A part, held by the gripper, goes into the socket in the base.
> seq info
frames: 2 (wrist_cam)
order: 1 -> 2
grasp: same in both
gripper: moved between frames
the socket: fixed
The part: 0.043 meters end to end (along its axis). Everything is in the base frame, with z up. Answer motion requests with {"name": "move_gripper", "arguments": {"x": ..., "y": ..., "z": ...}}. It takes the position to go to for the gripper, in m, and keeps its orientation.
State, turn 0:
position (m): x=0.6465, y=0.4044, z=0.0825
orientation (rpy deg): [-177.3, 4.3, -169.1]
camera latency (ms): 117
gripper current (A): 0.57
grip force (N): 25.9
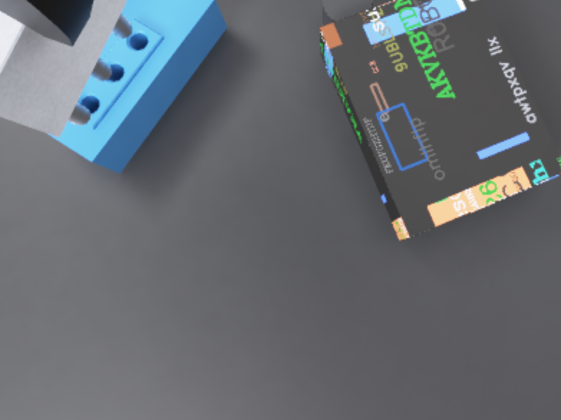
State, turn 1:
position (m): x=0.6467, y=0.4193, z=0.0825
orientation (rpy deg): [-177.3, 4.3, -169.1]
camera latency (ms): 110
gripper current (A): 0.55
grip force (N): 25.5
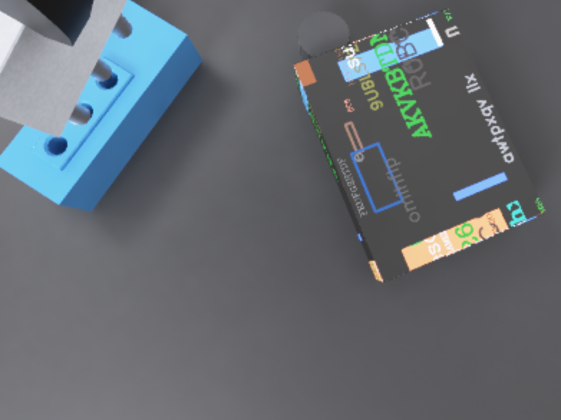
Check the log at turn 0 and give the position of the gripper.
x=0.6465, y=0.4044, z=0.0825
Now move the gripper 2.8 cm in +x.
{"name": "move_gripper", "arguments": {"x": 0.6747, "y": 0.4193, "z": 0.0825}}
